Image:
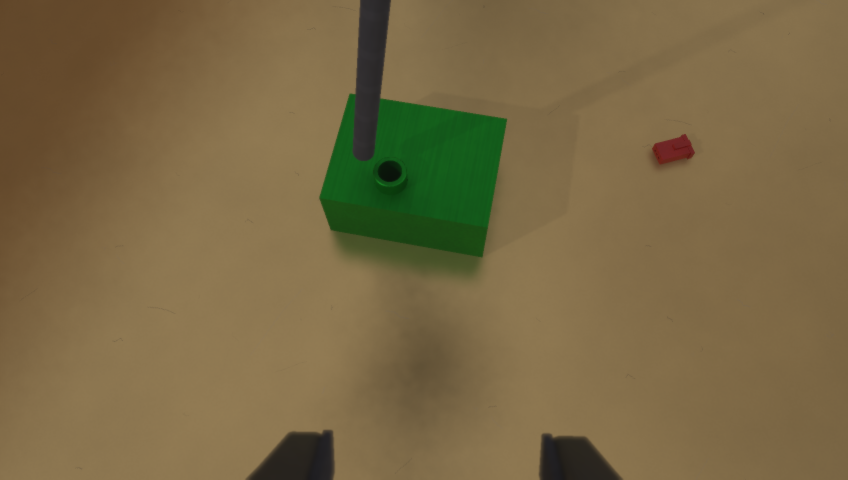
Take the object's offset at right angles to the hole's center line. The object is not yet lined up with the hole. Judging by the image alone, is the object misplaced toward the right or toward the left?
Toward the left
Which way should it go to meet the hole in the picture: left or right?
Right
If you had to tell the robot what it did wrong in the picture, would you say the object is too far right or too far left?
I'd say it's too far left.
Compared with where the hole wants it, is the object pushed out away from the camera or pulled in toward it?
Pushed out
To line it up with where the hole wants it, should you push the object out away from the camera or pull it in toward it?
Pull in
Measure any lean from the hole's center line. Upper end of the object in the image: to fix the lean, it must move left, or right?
left
